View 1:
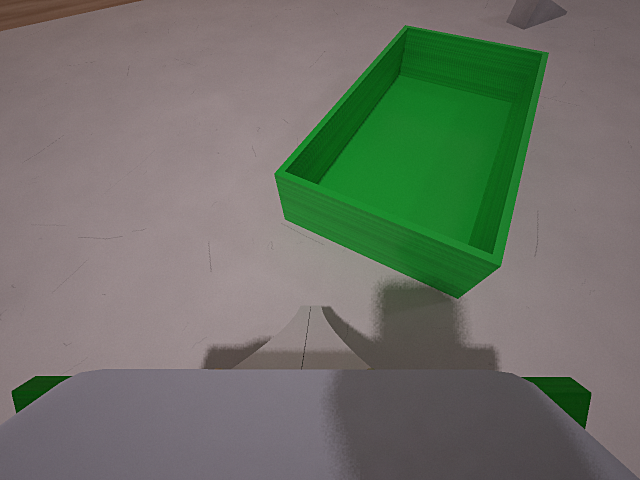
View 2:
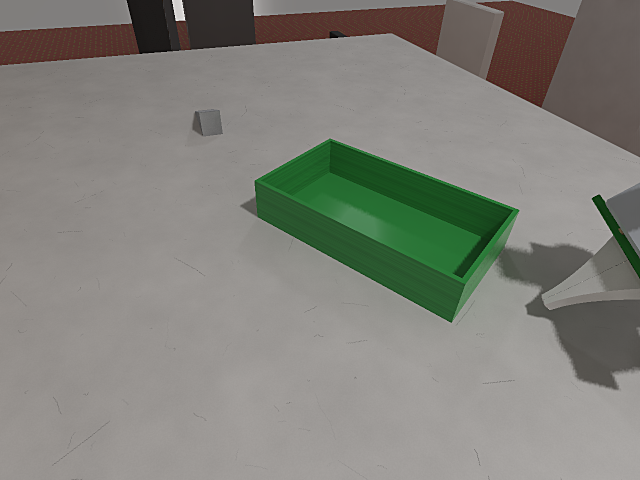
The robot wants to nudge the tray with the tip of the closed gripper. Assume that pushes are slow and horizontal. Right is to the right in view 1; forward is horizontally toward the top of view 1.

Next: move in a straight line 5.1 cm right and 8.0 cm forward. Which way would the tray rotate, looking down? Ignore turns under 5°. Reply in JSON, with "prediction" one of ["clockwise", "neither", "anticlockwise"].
{"prediction": "neither"}

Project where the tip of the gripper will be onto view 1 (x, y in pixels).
[393, 184]

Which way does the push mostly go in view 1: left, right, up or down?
up

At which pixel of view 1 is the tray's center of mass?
[422, 139]
